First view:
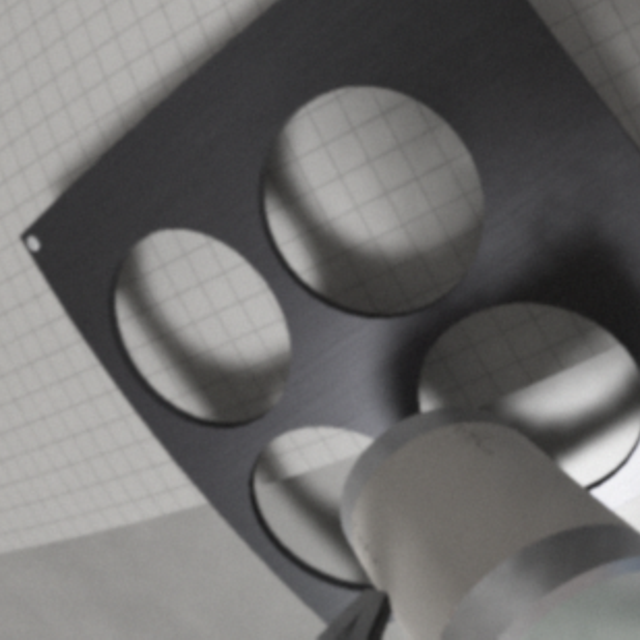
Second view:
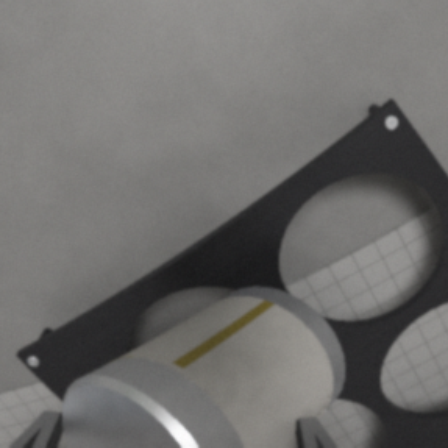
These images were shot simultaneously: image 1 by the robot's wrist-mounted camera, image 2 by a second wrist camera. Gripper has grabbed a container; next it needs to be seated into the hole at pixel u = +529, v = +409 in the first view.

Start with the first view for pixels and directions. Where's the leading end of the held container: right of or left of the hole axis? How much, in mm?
17.4 mm left
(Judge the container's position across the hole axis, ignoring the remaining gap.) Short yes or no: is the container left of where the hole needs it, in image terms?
Yes
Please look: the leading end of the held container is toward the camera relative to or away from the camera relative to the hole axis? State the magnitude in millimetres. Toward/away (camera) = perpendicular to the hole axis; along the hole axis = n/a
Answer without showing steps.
20.7 mm away
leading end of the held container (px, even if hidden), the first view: (436, 491)
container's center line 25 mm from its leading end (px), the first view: (481, 544)
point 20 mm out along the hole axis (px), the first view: (523, 445)
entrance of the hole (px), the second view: (210, 355)
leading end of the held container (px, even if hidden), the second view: (275, 353)
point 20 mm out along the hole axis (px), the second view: (209, 386)
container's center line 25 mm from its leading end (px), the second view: (234, 387)
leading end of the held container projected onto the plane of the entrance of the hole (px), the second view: (270, 322)
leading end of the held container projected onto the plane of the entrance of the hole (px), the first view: (451, 452)
